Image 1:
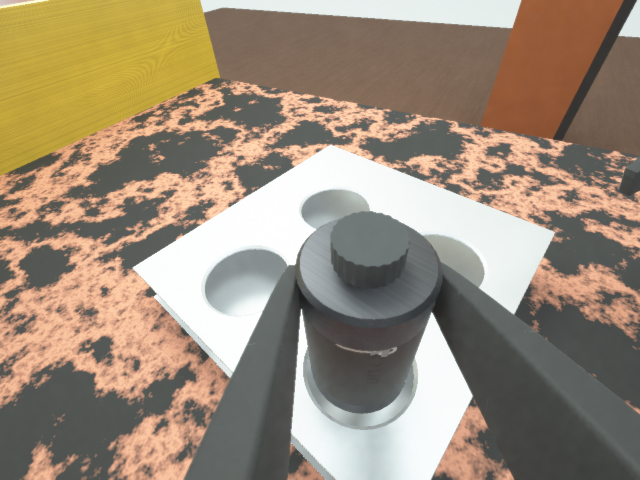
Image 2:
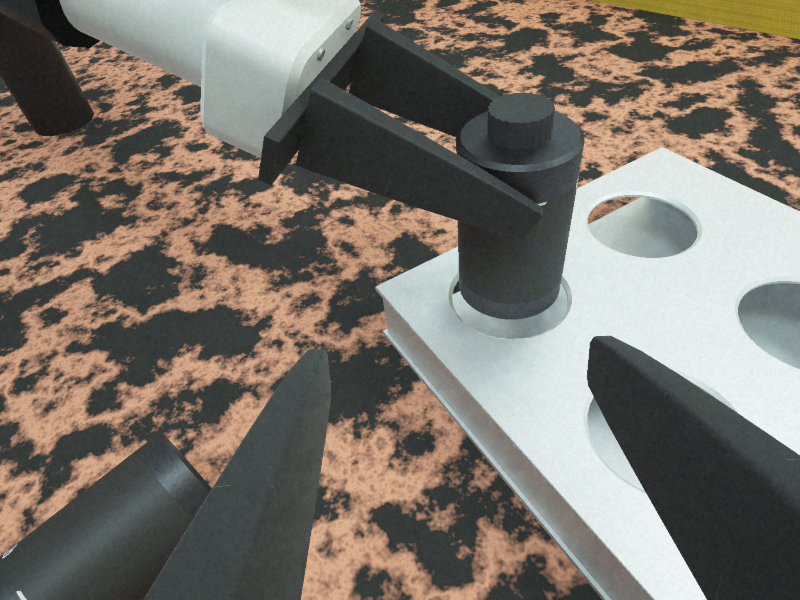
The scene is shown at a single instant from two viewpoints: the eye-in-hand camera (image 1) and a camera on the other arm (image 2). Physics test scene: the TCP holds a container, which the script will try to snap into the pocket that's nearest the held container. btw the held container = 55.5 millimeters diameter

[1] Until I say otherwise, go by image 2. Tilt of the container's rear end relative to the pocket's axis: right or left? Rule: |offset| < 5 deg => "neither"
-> neither

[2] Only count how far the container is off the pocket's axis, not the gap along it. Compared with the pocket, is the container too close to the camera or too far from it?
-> Too far

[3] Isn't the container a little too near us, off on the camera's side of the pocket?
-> No

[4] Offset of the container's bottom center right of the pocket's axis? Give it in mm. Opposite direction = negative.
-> -0.7
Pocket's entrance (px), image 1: [359, 365]
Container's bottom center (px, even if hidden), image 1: [358, 363]
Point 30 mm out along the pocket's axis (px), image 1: [361, 341]
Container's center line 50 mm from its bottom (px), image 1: [362, 318]
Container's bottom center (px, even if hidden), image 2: [508, 285]
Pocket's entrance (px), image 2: [509, 293]
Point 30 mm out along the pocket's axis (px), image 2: [512, 253]
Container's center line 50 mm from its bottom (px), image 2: [513, 213]
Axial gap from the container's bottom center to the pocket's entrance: 5.2 mm
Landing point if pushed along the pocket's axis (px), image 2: [507, 292]
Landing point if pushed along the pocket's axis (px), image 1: [358, 366]

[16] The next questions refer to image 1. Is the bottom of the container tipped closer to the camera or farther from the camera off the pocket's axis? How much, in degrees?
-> 0 deg

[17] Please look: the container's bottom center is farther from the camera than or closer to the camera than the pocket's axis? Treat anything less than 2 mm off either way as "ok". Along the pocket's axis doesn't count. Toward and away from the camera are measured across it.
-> ok

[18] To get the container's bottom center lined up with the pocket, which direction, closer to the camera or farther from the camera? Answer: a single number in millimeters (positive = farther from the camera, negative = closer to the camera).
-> 1.0
